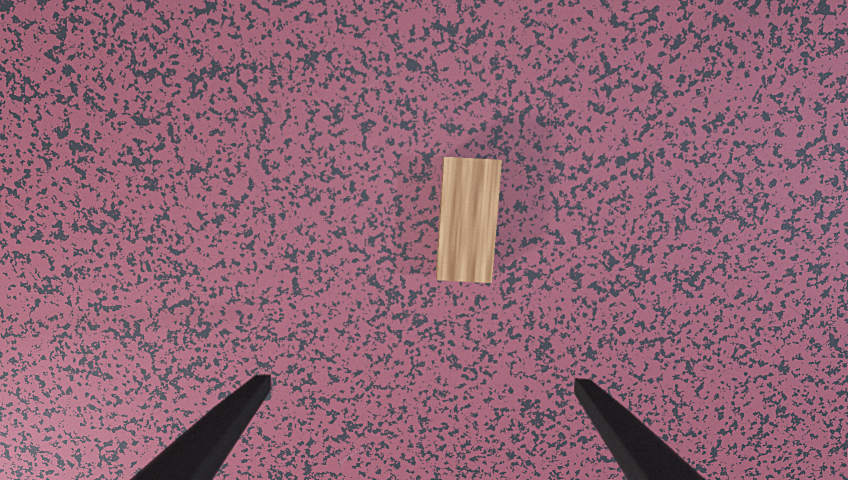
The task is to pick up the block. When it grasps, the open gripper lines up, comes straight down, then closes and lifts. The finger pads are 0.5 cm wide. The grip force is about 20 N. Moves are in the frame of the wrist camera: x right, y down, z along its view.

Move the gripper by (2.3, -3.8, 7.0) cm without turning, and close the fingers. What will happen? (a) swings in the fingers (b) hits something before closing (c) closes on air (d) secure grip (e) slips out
d

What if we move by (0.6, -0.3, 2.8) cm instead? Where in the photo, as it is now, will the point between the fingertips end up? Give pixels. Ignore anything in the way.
(441, 348)

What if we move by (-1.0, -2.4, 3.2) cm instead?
(394, 286)

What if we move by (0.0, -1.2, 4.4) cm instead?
(423, 314)

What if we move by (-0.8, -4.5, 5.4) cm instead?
(403, 229)

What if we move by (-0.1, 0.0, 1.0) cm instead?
(419, 372)

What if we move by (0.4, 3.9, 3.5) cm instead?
(435, 462)

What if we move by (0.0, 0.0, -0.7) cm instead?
(422, 390)

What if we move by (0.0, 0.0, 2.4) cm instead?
(422, 362)
